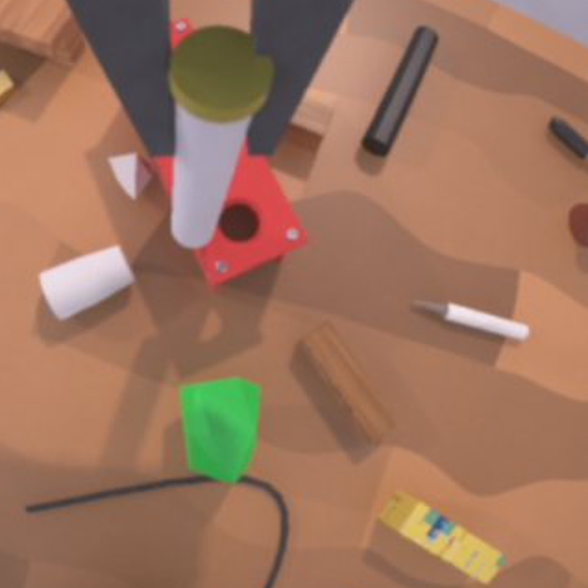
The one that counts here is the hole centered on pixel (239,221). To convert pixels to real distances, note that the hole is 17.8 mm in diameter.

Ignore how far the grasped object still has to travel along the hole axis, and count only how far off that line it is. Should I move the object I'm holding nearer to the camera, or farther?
I should move it farther.

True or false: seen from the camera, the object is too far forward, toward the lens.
True

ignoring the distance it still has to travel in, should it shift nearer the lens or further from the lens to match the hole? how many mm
further from the lens, 7.4 mm

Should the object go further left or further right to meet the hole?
right

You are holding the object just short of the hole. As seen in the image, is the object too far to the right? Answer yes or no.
No

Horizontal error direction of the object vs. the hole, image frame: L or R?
L

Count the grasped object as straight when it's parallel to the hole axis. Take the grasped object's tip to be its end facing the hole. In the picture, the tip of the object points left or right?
left
